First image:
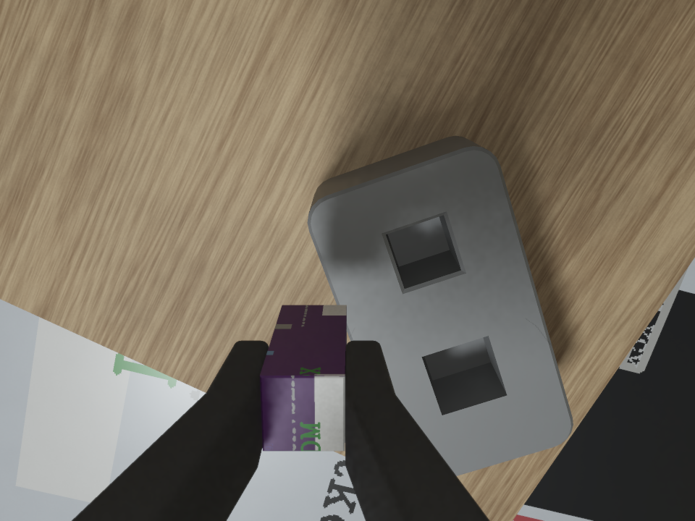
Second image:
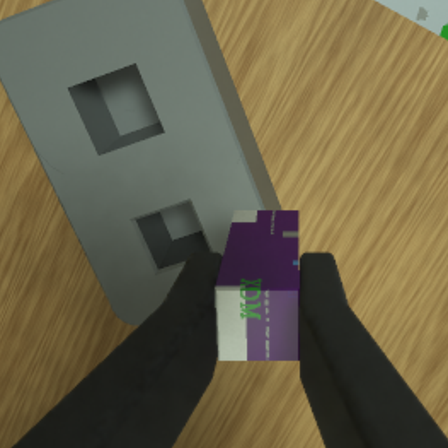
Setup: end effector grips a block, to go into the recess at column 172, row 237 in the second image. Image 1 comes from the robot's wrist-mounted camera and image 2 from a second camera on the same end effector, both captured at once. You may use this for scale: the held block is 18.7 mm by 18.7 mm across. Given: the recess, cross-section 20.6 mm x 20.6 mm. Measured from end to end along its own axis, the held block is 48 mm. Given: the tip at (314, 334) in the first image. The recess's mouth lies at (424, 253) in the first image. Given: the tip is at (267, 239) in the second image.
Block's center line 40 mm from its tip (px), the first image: (305, 398)
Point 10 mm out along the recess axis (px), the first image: (427, 261)
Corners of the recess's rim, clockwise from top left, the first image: (385, 235), (444, 215), (461, 271), (404, 290)
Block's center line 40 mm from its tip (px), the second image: (259, 308)
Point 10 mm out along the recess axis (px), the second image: (167, 249)
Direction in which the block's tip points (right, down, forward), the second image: [-0.01, -0.31, 0.95]
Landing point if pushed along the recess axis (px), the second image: (272, 198)
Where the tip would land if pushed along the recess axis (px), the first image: (320, 294)
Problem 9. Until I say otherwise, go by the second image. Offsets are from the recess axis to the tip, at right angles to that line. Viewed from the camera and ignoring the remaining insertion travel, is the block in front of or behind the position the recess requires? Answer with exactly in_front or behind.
in_front
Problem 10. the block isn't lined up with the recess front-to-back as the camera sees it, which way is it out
forward, toward the camera
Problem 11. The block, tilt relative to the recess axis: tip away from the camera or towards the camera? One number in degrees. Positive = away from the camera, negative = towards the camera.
-1
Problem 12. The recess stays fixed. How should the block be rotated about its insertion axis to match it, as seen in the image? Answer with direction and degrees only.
counterclockwise 19 degrees
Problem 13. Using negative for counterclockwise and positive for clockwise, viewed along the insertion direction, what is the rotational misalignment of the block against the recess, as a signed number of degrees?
+19°
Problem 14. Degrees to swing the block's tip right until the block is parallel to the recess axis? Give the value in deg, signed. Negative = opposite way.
0
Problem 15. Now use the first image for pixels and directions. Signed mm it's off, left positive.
37.1 mm
